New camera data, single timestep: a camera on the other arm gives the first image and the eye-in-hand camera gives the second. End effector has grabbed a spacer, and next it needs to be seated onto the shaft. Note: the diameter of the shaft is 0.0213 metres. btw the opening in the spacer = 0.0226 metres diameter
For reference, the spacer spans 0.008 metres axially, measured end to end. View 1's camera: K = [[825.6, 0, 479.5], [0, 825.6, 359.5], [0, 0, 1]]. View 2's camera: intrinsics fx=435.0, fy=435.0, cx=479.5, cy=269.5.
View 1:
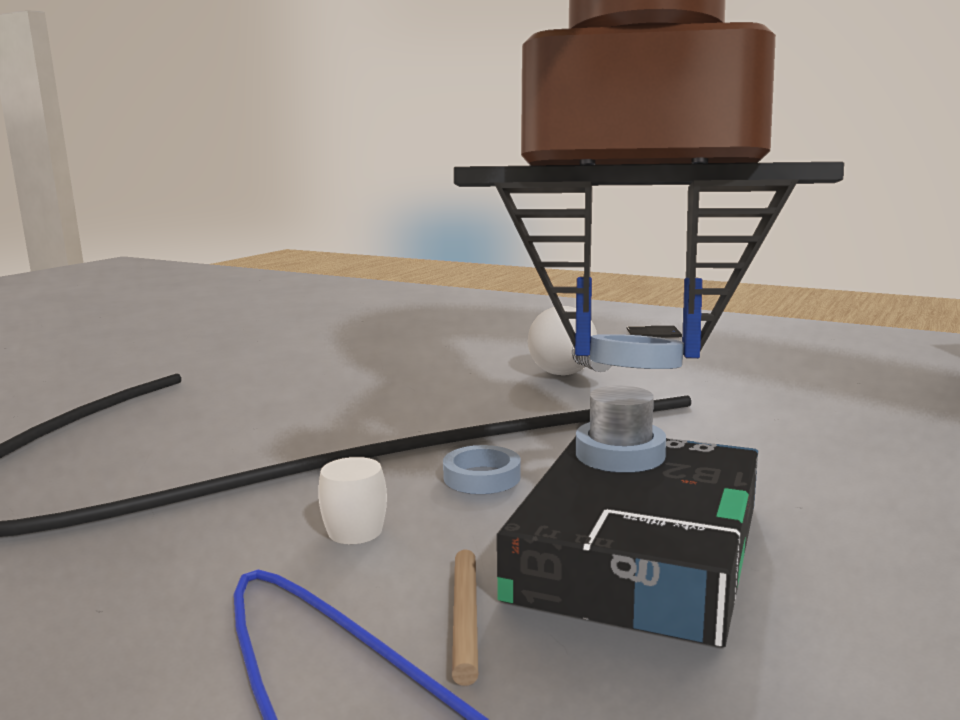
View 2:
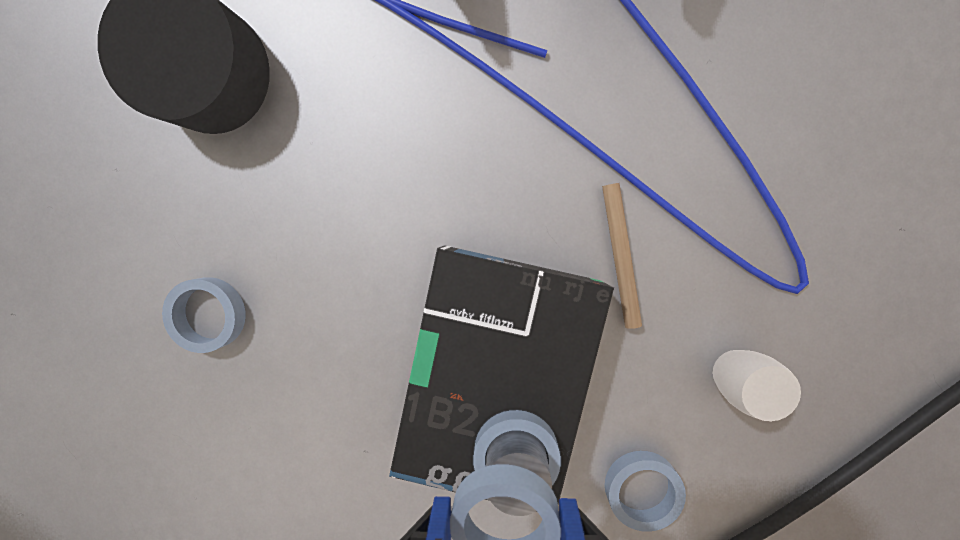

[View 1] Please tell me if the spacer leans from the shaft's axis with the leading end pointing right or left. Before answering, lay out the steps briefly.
Leading end at [635, 362]
10 mm back along its center line: [637, 332]
If it were straight, that would be at [636, 333]
The difference has a component of 1.5 px right
At about 3.05 px/mm, that's 1.5 / 3.05 = 0.5 mm
Its back end leans asin(0.5 / 10) = 3° that way, so its leading end points left
Answer: left
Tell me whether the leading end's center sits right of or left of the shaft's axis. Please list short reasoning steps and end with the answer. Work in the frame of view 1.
Leading end at [635, 362], shaft at [621, 395]
Gap along the axis ≈ 11.6 mm
Pushed straight on, it lands at [634, 395]
Its miss has a component of 12.6 px right
Scale that way ≈ 2.99 px/mm
Offset = 12.6 / 2.99 = 4.2 mm
Answer: right
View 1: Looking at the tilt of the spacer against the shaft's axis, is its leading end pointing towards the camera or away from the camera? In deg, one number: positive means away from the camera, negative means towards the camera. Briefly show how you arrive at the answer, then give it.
If it were straight, the spacer would be seen about 74° from end-on
It's seen about 83° from end-on
Its back end leans 83 - 74 = 9° away from the camera, so its leading end points towards the camera
Answer: -9
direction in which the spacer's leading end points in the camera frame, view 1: [-0.06, 0.99, 0.13]
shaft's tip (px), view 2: [518, 484]
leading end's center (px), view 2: [505, 508]
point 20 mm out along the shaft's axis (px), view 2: [521, 527]
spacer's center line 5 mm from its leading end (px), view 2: [504, 522]
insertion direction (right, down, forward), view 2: [0.05, -0.10, 0.99]
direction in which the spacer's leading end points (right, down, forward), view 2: [0.10, -0.26, 0.96]
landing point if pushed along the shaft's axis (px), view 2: [505, 484]
